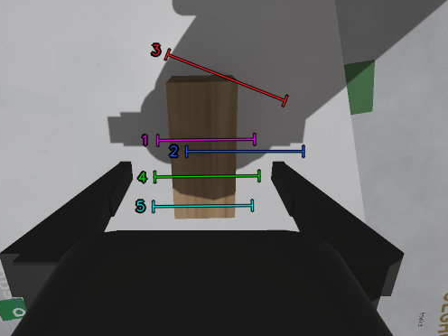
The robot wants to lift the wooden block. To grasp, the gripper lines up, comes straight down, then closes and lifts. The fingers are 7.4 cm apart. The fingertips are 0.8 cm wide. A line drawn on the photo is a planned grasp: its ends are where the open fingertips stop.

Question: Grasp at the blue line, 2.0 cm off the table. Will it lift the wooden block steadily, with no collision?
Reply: No
